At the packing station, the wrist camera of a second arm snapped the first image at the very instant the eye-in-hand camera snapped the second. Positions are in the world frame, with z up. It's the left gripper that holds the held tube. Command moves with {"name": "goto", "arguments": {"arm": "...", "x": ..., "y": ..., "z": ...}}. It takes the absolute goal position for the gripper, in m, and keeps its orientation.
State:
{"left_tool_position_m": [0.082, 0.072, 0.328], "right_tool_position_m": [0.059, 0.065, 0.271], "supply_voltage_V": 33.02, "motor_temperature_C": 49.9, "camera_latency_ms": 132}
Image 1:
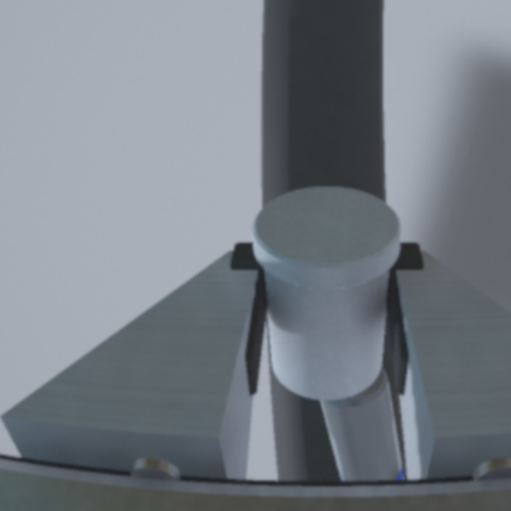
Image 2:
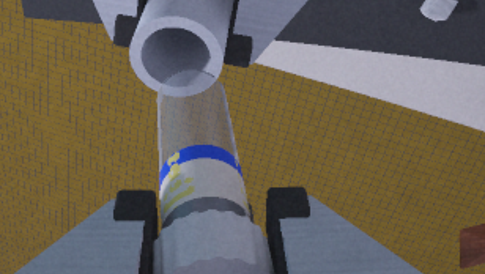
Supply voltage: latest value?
33.02 V
